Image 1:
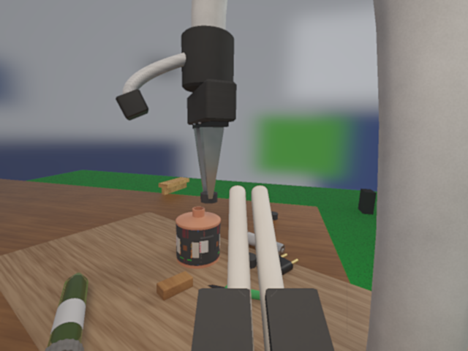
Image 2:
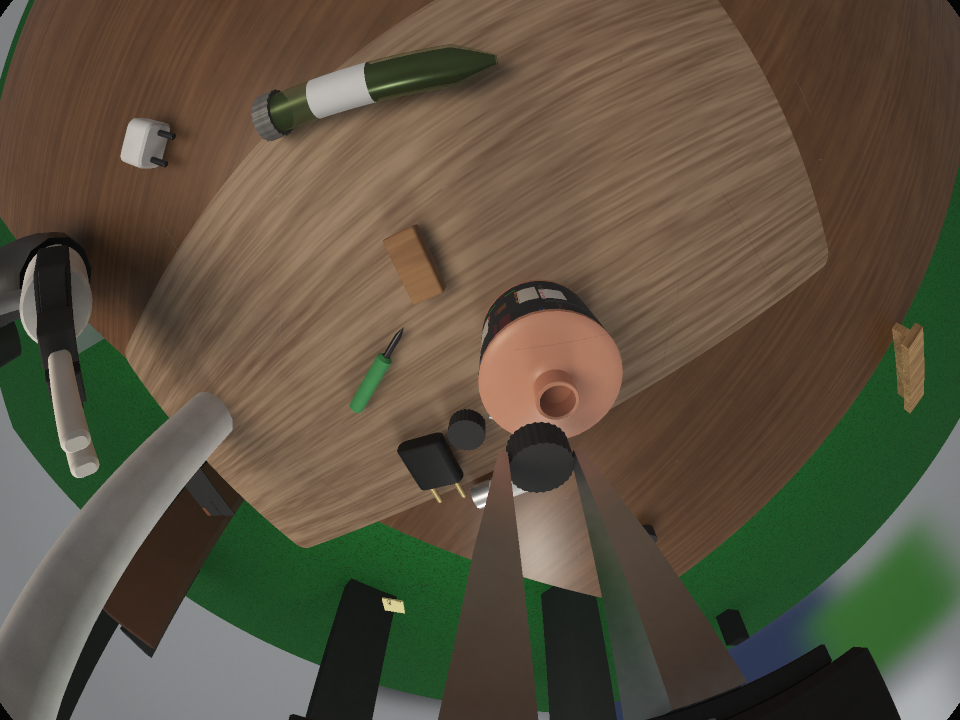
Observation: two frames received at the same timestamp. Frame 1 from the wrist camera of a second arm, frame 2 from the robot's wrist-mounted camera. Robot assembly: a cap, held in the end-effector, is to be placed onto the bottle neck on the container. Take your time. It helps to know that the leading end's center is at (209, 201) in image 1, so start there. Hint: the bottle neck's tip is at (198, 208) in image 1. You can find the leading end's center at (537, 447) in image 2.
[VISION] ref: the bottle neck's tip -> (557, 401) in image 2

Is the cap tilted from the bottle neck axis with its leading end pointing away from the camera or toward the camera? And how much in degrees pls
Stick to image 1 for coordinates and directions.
toward, 2°
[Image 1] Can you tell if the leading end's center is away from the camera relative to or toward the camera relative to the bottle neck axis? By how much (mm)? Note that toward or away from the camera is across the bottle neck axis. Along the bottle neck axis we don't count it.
toward, 5 mm
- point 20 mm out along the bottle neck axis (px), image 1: (198, 194)
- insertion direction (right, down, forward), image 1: [-0.03, 0.98, 0.19]
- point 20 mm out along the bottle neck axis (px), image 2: (566, 431)
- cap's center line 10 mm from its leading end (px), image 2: (540, 464)
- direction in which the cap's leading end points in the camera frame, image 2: [0.00, -0.42, 0.91]
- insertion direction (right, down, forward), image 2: [0.04, -0.42, 0.91]
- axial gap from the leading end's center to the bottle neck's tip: 12 mm
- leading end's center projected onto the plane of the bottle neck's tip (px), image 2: (534, 429)
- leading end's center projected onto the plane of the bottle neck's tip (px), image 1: (209, 209)
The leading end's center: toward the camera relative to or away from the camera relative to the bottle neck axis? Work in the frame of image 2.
away
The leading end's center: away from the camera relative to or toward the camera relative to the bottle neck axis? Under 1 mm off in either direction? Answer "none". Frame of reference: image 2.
away
